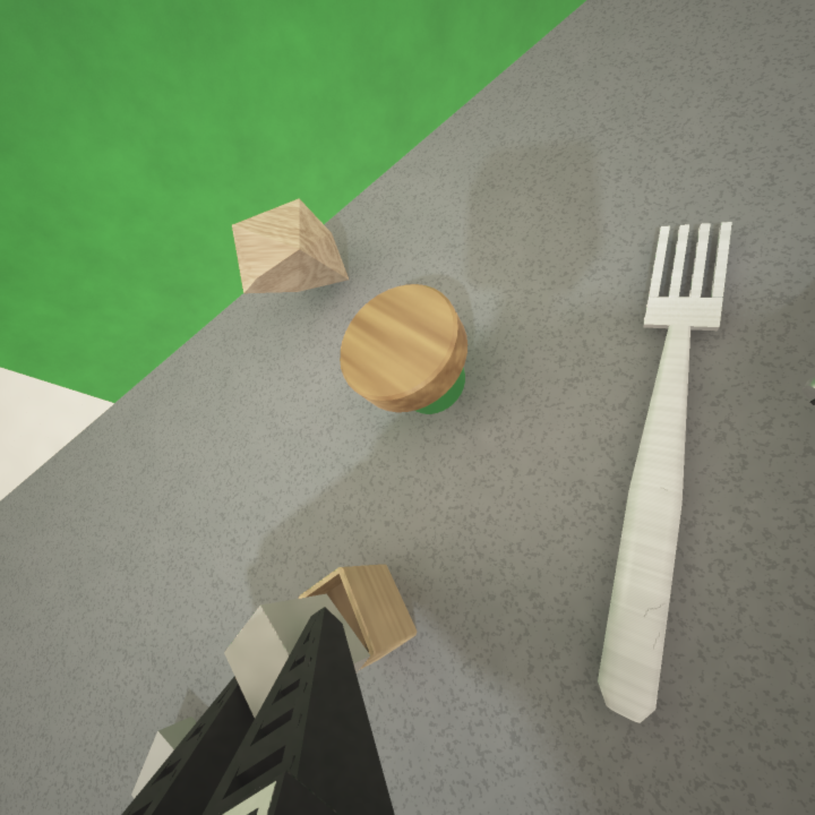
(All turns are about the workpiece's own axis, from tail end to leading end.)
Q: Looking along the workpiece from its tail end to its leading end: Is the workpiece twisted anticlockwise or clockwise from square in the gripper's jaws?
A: Anticlockwise
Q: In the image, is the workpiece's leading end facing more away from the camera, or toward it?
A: Away
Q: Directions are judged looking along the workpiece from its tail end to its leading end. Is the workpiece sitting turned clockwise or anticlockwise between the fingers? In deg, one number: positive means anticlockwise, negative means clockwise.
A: +17
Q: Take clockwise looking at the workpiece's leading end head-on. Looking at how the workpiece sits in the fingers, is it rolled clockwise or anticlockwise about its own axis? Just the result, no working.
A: Clockwise
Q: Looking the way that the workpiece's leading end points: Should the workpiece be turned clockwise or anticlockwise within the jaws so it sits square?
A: Clockwise
